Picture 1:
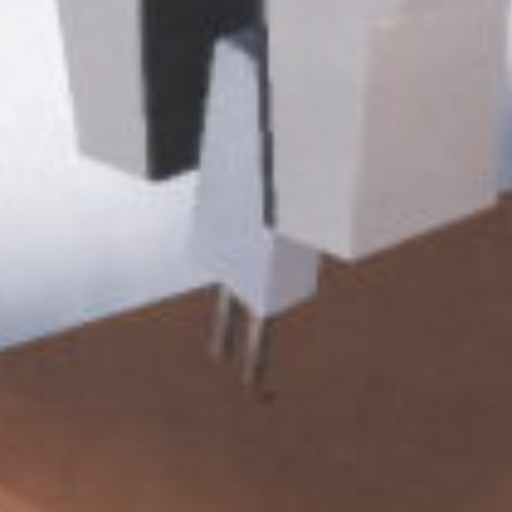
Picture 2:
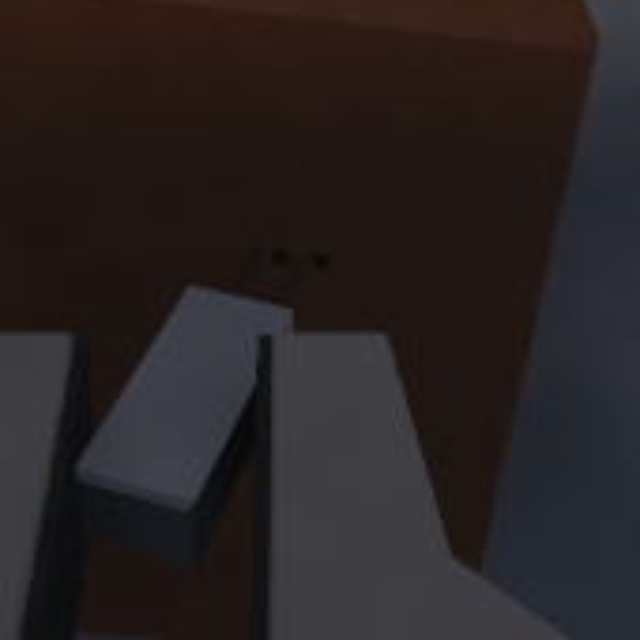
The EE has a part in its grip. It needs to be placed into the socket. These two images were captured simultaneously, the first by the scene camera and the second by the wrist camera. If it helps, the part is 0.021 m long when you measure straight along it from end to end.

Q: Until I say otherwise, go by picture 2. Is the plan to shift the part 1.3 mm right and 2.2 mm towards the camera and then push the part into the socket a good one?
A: Not yet. That move goes the wrong way. Tilt the part's back end 21 degrees right and 5 degrees away from the camera, pivoting on its leading end. Twist it 9 degrees clockwise, as seen from its back end. Shift the part 1.3 mm right and 2.2 mm away from the camera. Then push it straight in.
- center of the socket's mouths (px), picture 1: (254, 389)
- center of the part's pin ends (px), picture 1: (236, 369)
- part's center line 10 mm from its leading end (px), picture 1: (258, 221)
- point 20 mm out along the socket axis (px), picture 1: (223, 31)
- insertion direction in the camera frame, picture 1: [0.06, 0.97, 0.24]
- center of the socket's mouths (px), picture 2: (300, 261)
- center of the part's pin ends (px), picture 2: (279, 256)
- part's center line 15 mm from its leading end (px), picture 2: (180, 435)
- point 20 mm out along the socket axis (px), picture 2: (320, 548)
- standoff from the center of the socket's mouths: 2.2 mm
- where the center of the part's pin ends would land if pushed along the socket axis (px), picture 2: (278, 231)
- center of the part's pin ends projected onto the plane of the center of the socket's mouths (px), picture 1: (240, 408)
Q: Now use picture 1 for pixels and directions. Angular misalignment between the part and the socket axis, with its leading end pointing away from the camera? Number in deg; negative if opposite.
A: 19
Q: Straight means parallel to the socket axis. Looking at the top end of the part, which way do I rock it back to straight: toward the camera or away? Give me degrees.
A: Away from the camera, 19°
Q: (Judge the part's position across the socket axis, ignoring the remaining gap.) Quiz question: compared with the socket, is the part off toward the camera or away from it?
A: Toward it
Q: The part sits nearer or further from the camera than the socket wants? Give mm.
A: Nearer, 2.4 mm.
